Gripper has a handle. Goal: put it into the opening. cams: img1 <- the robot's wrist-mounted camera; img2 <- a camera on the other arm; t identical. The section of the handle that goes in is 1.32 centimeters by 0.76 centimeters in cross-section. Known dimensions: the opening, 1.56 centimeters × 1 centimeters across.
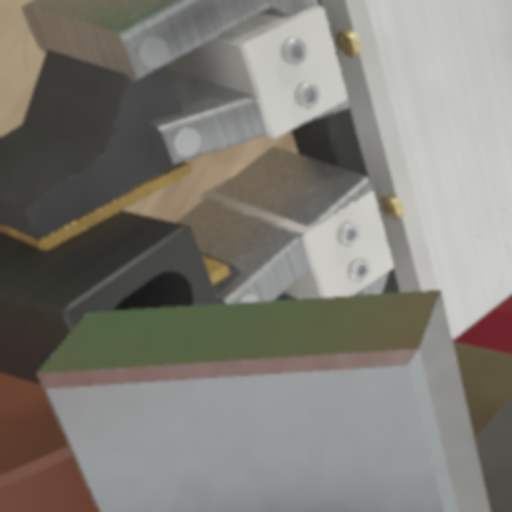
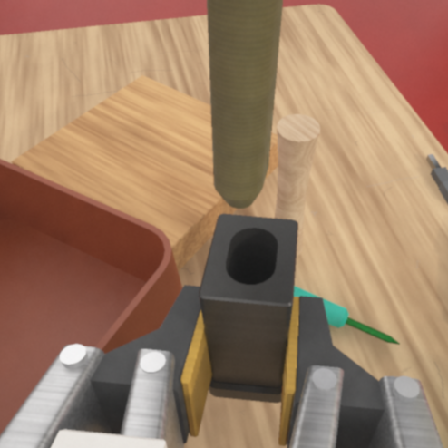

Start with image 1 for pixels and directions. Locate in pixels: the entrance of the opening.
(151, 314)
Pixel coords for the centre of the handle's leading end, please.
(257, 339)
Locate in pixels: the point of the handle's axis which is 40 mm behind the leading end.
(489, 394)
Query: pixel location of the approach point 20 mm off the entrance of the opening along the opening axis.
(257, 343)
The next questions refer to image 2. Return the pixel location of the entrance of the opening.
(252, 254)
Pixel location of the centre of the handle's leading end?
(241, 193)
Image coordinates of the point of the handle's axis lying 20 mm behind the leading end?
(245, 71)
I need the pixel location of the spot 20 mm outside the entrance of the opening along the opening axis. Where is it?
(252, 173)
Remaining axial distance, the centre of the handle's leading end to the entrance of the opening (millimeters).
17.6 mm
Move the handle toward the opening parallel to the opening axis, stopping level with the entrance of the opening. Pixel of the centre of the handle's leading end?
(243, 262)
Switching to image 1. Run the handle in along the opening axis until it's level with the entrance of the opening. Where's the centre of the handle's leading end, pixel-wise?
(166, 314)
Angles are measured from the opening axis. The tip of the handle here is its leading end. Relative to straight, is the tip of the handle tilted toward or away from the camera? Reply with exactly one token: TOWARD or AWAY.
AWAY
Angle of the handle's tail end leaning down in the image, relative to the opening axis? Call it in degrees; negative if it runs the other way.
-1
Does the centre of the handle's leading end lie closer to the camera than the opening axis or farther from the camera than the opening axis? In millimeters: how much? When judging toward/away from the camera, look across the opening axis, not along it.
Farther, 2.6 mm
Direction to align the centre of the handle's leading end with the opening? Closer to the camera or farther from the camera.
Closer
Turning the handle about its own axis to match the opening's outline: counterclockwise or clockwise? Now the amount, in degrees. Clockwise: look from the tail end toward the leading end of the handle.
Counterclockwise, 4°
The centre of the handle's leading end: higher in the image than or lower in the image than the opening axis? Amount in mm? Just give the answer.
Higher, 0.6 mm
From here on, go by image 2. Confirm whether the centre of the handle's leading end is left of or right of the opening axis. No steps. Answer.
Left
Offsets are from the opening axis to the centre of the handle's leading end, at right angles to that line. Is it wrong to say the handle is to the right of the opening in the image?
Yes
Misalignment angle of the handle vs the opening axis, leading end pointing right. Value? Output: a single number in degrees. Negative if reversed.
-2
